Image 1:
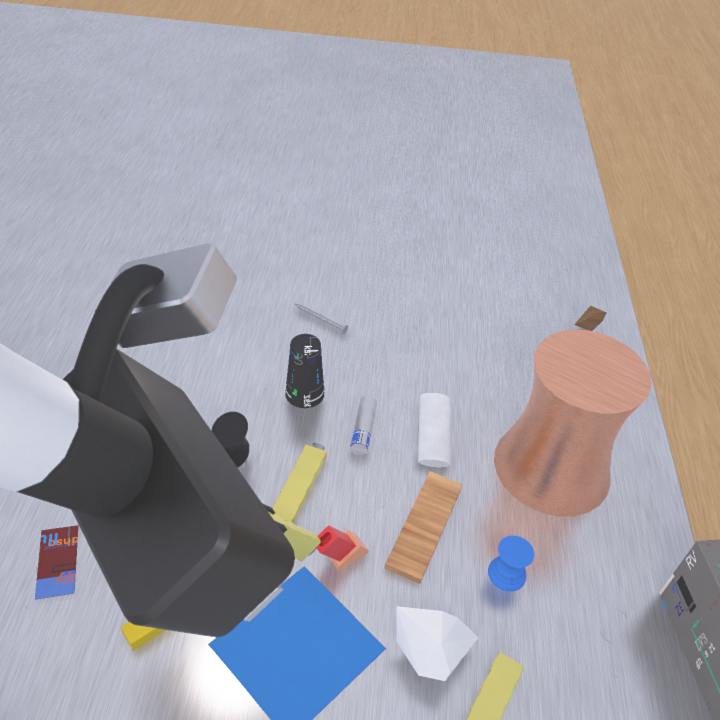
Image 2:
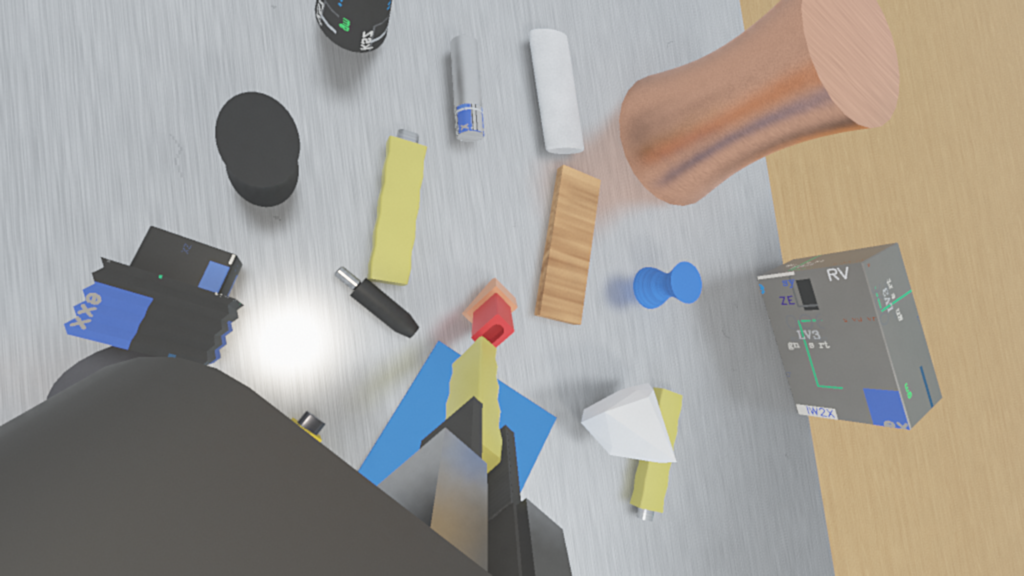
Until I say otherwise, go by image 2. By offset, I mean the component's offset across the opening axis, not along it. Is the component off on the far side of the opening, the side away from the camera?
Yes
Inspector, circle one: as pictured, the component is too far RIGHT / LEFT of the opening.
Left
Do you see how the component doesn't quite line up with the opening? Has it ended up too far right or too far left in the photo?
It's ended up too far left.
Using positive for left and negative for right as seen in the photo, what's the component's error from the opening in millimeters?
+7.5 mm
